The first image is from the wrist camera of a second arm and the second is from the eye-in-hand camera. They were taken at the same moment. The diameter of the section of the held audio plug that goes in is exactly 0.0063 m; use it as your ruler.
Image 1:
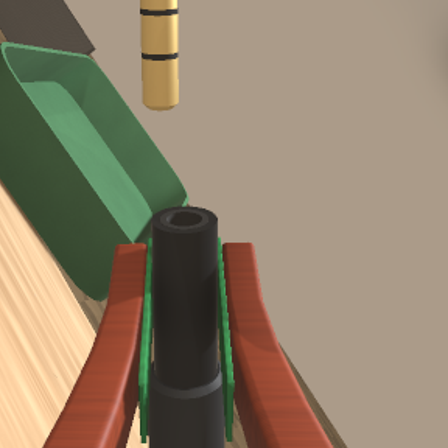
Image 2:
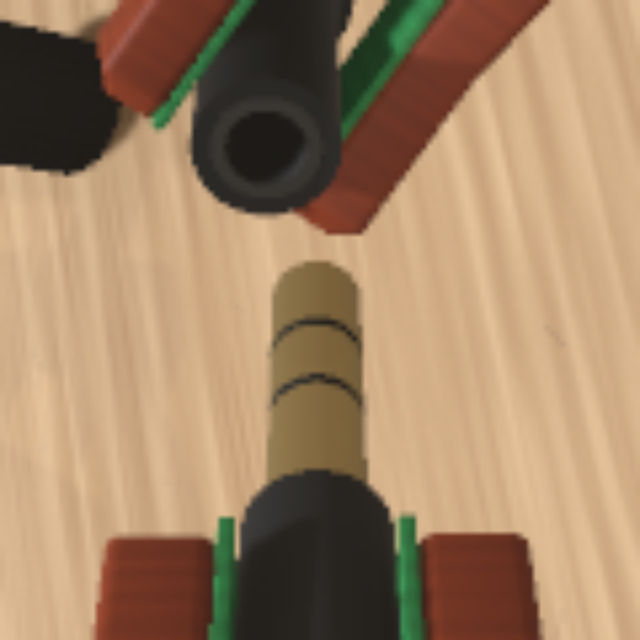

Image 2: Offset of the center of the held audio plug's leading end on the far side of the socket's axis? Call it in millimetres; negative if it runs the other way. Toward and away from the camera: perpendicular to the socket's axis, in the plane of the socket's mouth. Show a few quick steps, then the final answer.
Image 2: tip at (316, 293), socket at (266, 148)
Image 1: tip at (160, 107), socket at (184, 219)
Let g be the gap along the axis, d the offset away from image 2's camera, and s the offset to the right in image 2
s ≈ 3.9 mm
In image 2 it looks 10.4 mm out along the axis: 0.43 g + 0.9 d - 0.02 s = 10.4
In image 1 it looks 19.2 mm out along the axis: 0.92 g + 0.33 d - 0.23 s = 19.2
Solving: g = 21.3 mm, d = 1.5 mm
Answer: 1.5
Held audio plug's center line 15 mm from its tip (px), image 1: (159, 22)
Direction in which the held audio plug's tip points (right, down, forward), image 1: [0.01, 0.98, 0.22]
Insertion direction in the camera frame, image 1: [0.01, 0.97, 0.22]
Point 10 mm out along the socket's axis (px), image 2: (264, 204)
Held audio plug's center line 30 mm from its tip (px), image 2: (317, 535)
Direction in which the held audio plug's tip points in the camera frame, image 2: [0.00, -0.40, 0.92]
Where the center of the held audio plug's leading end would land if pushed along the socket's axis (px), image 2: (315, 162)
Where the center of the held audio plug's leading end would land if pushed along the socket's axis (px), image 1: (162, 222)
